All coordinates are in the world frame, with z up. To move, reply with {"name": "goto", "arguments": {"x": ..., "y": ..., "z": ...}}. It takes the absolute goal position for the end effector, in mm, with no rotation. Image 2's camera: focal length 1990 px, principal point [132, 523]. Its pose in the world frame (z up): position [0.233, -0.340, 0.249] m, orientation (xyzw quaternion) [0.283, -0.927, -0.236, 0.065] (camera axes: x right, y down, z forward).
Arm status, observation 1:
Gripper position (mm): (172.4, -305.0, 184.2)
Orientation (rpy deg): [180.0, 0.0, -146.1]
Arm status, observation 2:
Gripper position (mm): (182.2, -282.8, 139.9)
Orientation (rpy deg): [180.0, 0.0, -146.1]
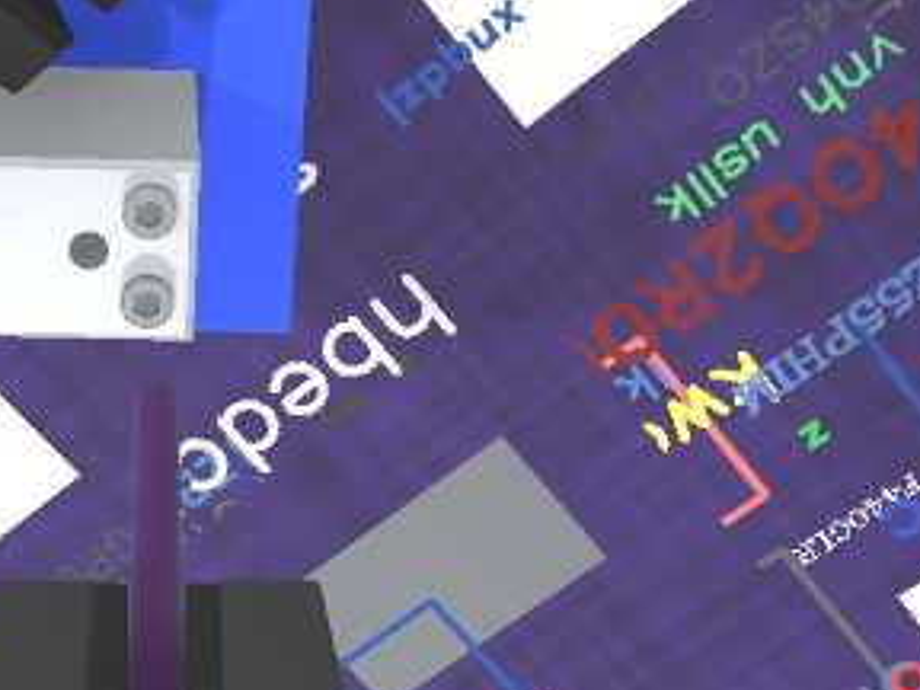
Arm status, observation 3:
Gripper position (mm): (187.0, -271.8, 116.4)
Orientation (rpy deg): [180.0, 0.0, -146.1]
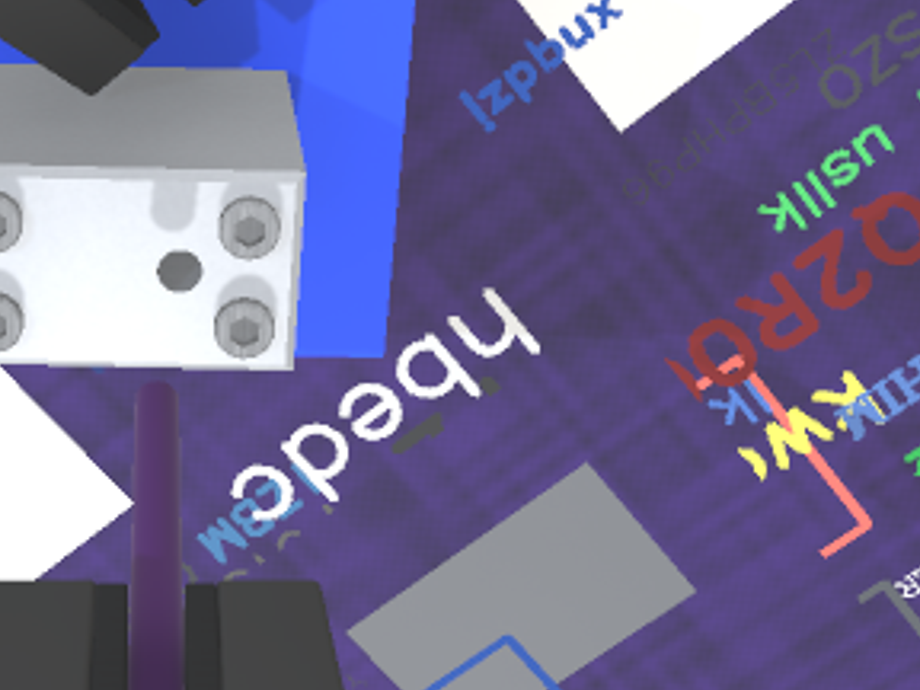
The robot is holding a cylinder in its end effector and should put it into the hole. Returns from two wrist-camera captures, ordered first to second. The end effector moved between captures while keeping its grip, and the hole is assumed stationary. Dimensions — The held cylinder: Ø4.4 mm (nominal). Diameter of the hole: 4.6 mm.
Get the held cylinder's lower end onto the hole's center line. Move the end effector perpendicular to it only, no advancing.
{"name": "goto", "arguments": {"x": 190.5, "y": -281.2, "z": 116.4}}
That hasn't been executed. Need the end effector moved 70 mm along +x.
{"name": "goto", "arguments": {"x": 257.0, "y": -271.8, "z": 116.4}}
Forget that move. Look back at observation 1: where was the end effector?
(172.4, -305.0, 184.2)
